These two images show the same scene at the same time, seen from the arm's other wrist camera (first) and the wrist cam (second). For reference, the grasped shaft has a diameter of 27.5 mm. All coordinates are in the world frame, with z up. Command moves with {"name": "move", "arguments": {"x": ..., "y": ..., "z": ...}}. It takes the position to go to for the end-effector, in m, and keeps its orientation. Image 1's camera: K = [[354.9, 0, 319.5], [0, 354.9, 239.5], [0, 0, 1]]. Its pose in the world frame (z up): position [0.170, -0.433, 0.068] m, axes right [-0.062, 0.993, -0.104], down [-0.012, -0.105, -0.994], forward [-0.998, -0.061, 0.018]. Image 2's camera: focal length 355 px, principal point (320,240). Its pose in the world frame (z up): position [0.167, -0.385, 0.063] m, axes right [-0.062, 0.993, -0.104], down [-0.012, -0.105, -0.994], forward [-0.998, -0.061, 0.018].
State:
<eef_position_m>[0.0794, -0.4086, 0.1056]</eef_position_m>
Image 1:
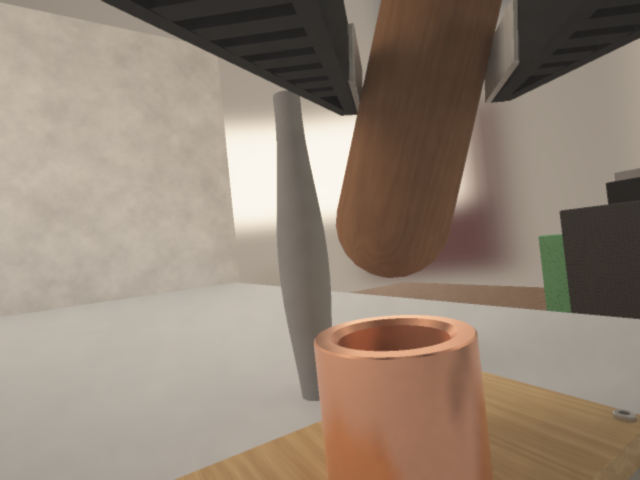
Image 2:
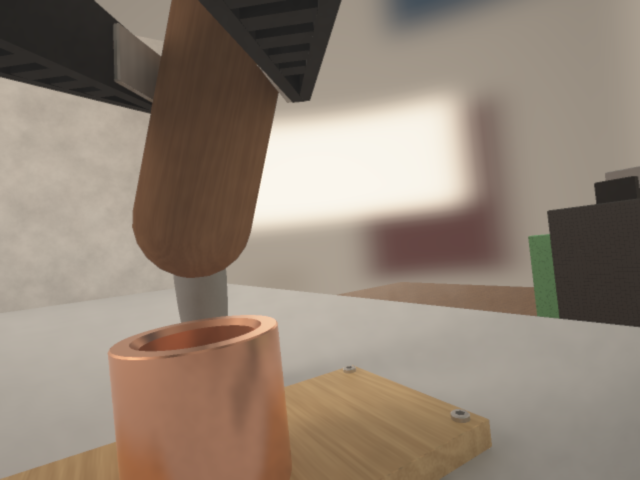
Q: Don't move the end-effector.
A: {"name": "move", "arguments": {"x": 0.0794, "y": -0.4086, "z": 0.1056}}
